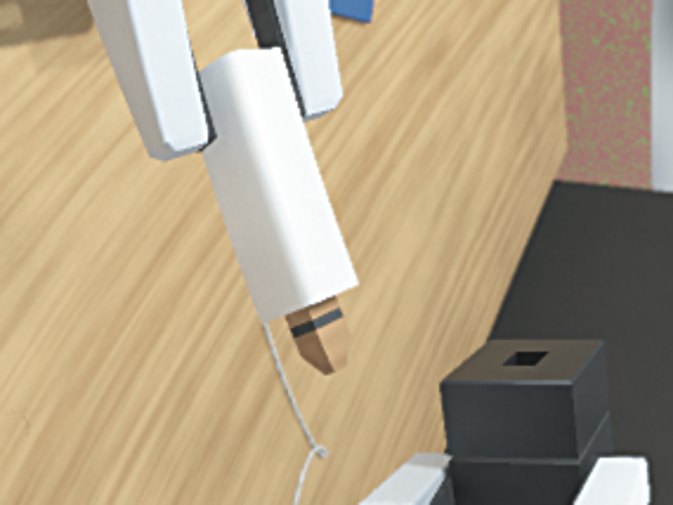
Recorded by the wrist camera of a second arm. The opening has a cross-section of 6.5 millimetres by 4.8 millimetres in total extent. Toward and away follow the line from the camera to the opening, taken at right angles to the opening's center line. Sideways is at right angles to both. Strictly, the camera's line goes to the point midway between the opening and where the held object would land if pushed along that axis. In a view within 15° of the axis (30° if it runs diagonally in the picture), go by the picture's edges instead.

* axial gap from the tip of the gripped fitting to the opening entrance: 1.5 mm
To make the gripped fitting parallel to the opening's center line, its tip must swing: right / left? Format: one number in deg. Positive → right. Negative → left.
-15.6
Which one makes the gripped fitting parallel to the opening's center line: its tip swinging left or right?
left
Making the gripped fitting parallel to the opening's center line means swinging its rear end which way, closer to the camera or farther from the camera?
closer
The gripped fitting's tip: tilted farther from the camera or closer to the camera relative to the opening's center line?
closer
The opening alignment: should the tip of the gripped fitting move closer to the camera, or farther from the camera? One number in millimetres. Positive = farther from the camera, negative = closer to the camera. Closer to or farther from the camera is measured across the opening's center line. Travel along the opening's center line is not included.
0.8
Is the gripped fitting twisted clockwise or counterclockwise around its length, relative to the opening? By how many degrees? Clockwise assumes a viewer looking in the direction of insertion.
clockwise, 9.0°
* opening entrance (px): (525, 358)
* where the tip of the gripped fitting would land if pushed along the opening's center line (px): (337, 382)
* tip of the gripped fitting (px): (336, 371)
